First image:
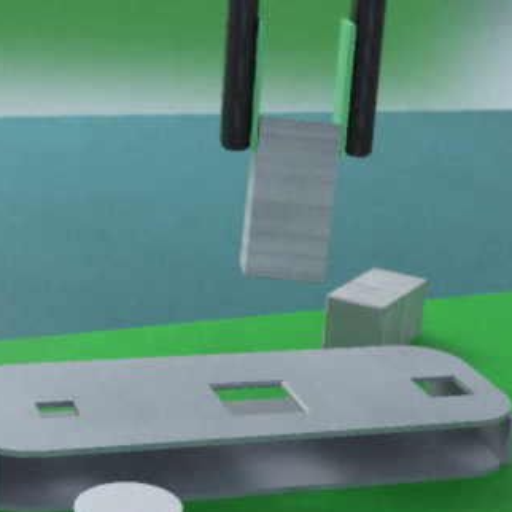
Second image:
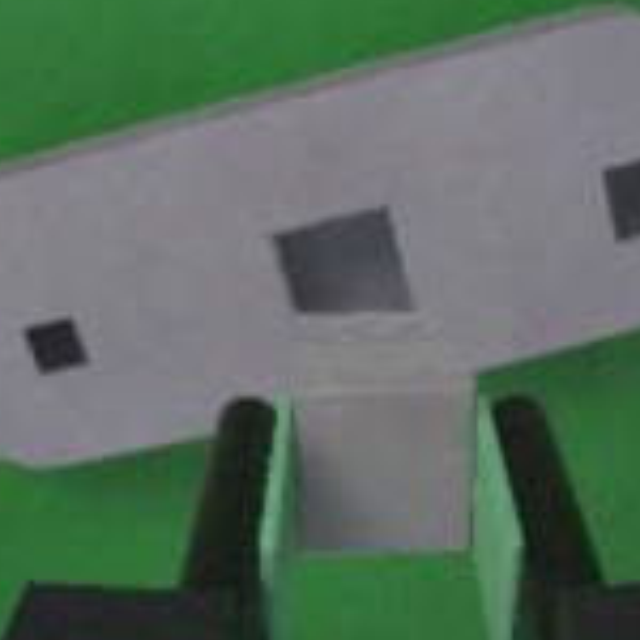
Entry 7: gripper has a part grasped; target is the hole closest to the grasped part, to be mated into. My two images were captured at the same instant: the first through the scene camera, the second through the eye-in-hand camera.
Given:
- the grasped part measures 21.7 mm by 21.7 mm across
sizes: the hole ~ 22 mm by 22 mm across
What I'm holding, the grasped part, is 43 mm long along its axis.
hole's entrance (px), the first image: (258,397)
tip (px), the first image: (280,275)
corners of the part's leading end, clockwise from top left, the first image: (241,267), (312,274), (321,283), (246,276)
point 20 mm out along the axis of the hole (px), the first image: (263,333)
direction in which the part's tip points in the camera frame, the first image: [-0.10, 0.97, 0.20]
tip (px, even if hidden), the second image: (365,378)
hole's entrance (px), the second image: (345,277)
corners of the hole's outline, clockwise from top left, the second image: (273,238), (387,208), (415,314), (305,342)
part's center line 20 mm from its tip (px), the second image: (373,416)
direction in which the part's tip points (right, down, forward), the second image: [-0.04, -0.08, 1.00]
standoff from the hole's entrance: 38 mm
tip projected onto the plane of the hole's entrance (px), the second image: (361,290)
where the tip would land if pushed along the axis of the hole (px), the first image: (269,401)
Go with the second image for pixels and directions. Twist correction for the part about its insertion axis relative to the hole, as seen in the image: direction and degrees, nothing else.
counterclockwise 14.8°
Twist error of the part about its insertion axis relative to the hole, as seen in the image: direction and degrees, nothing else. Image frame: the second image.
clockwise 14.8°
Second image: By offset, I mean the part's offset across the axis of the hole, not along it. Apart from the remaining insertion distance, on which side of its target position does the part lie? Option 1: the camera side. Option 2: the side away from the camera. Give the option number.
2
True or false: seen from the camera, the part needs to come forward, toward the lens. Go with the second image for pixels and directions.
True
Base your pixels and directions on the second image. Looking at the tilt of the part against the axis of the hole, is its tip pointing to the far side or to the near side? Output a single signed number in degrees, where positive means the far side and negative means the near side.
10.3
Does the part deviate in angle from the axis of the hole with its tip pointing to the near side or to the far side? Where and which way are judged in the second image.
far side
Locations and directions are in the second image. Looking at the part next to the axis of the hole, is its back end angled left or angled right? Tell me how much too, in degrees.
2.5° right
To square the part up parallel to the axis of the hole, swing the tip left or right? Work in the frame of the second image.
right
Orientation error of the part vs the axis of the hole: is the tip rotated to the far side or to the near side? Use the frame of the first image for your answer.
near side
